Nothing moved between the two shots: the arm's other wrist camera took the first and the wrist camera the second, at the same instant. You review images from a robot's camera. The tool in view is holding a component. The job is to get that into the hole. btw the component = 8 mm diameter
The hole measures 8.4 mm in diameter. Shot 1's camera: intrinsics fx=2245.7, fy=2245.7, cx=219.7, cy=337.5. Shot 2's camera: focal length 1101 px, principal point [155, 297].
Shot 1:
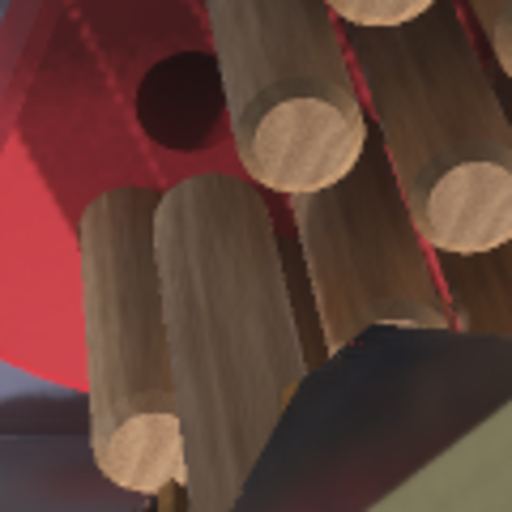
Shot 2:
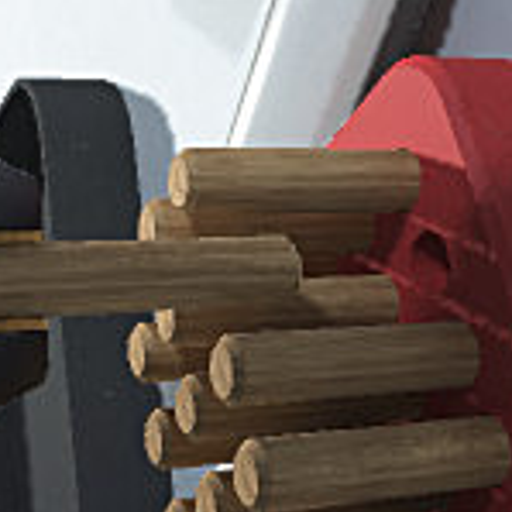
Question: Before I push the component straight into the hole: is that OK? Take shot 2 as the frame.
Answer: Yes. It's lined up and straight, so slide it straight in.
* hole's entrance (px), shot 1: [190, 102]
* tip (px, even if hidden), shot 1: [210, 219]
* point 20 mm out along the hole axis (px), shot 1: [211, 222]
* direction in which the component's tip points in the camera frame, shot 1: [-0.09, -0.50, 0.86]
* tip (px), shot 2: [289, 269]
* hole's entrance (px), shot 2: [429, 264]
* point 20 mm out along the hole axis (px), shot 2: [285, 269]
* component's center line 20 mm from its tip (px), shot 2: [129, 276]
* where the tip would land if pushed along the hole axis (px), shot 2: [429, 264]
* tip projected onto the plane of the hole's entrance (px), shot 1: [189, 103]
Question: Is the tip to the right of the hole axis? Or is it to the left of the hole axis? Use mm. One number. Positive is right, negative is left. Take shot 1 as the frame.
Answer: 0.0
